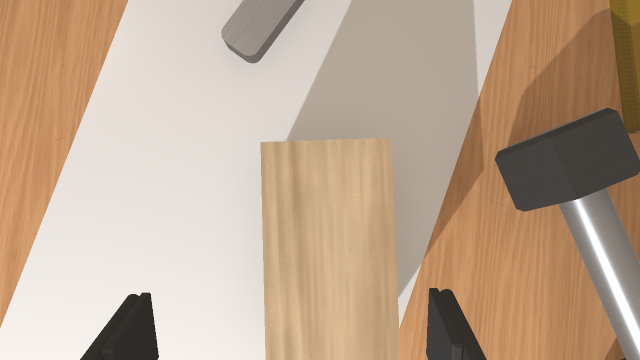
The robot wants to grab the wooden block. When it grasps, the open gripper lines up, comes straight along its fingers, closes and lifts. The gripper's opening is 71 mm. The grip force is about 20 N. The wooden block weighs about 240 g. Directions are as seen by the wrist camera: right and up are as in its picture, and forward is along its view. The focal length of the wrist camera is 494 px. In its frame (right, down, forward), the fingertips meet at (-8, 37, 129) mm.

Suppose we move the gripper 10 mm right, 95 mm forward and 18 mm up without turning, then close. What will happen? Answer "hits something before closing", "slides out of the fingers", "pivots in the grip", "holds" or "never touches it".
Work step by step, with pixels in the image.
Open fingertips: (247, 224) and (404, 221)
Their height above the table: 64 mm
Way in: clear.
The fingers overlap it by 12 mm from their tips.
Width at the pads: 57 mm
Once gripped, the pads press on it head-on.
Weight: about 240 g
Center of mass: (329, 244)
The pads can hold that.
Answer: holds
